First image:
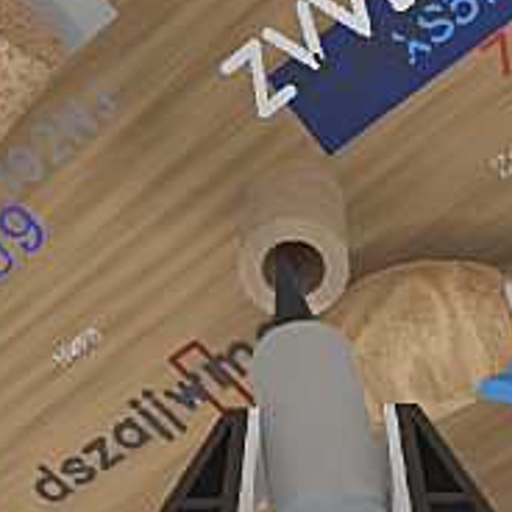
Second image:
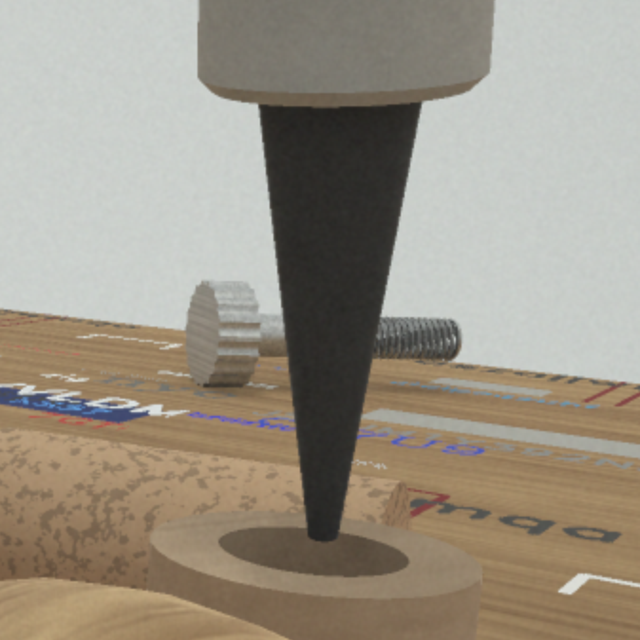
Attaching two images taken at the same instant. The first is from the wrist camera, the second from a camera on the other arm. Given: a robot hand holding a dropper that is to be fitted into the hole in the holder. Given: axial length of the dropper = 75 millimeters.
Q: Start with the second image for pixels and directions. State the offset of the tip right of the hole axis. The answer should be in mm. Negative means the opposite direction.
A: 0.6
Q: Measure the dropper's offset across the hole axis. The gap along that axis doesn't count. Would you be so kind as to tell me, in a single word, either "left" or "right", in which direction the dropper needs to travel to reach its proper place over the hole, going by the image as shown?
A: left
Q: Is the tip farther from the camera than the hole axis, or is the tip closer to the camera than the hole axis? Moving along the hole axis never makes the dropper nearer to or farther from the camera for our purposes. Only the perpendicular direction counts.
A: farther
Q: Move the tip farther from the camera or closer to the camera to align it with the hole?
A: closer
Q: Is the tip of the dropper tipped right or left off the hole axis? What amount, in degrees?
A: right, 2.7°
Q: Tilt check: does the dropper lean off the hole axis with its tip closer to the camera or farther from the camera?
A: farther
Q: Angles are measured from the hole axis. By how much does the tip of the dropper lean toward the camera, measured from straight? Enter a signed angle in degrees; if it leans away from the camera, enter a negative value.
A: -10.3°
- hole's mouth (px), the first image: (293, 269)
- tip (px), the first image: (281, 260)
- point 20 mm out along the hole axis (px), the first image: (292, 315)
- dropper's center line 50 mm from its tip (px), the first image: (313, 420)
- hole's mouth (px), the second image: (312, 550)
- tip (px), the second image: (322, 535)
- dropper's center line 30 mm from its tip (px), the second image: (338, 131)
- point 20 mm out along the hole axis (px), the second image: (337, 274)
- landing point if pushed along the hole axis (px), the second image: (322, 540)
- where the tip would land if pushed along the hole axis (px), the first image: (281, 259)
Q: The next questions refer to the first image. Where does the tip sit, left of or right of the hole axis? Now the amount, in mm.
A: left, 2.6 mm
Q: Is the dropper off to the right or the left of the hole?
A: It's off to the left.
